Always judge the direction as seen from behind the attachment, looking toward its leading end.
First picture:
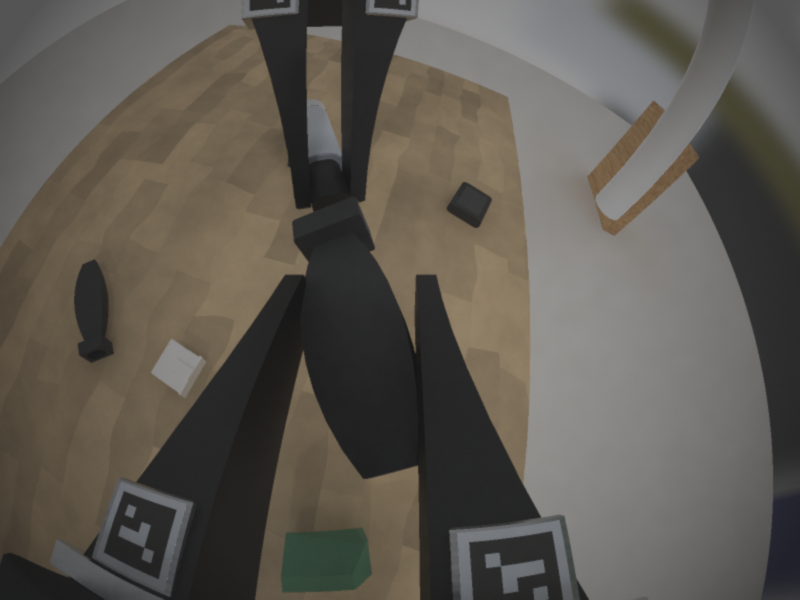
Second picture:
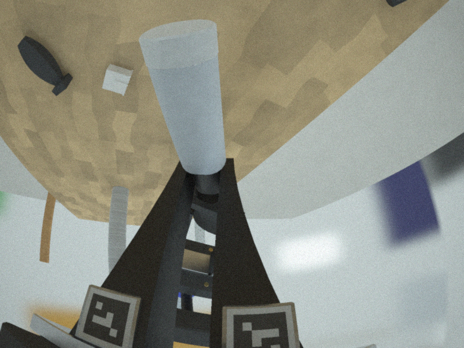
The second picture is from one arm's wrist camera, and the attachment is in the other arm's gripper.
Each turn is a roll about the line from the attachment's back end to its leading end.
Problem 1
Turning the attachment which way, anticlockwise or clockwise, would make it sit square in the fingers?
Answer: clockwise
